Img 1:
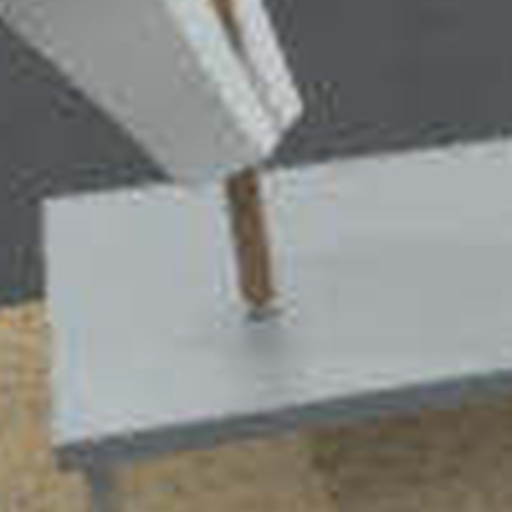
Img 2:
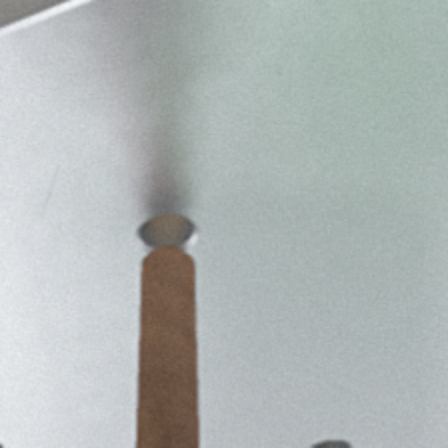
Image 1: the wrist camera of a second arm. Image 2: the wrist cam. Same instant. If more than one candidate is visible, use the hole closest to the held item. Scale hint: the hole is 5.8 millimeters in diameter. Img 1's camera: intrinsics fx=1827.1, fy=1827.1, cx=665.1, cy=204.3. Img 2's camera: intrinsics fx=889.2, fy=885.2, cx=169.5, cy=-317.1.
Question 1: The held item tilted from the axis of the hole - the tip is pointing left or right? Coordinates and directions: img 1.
right

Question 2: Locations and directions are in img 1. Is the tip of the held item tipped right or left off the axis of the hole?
right
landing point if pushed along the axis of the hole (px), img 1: (261, 313)
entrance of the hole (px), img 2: (166, 235)

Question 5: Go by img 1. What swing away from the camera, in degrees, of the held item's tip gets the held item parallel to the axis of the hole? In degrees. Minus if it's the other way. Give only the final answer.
-4.2

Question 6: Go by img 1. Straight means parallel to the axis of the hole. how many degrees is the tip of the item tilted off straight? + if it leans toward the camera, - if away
-4.2°
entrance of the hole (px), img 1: (261, 313)
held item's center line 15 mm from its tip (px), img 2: (167, 433)
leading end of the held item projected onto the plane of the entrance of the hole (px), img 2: (166, 235)
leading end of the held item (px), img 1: (259, 301)
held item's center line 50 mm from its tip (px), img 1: (215, 6)
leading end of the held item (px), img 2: (168, 256)
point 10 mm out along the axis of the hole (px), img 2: (175, 341)
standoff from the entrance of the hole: 2.2 mm
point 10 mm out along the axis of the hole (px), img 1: (254, 256)
